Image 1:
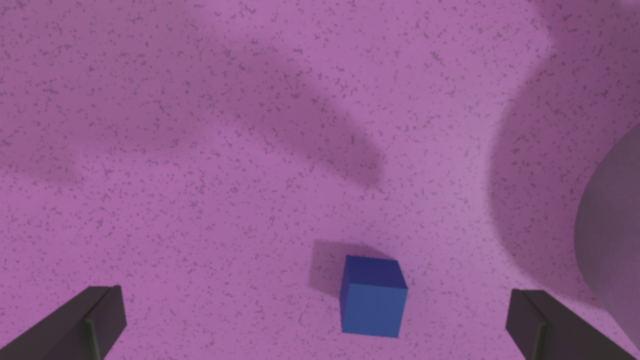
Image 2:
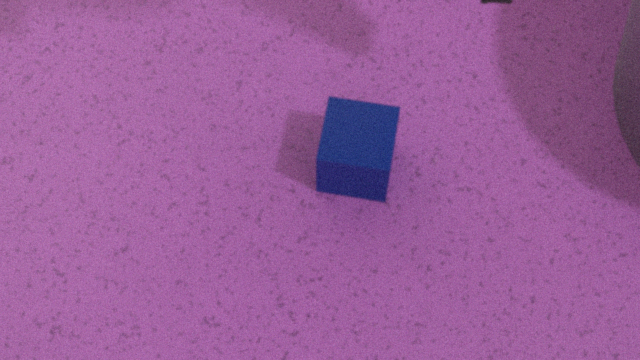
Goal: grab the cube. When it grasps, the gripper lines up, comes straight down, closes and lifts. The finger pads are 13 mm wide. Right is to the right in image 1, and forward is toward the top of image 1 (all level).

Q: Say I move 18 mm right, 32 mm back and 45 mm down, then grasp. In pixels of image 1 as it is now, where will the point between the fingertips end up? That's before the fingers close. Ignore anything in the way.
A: (363, 307)

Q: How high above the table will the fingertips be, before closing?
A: 14 mm

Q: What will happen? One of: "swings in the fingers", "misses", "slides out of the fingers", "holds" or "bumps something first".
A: holds
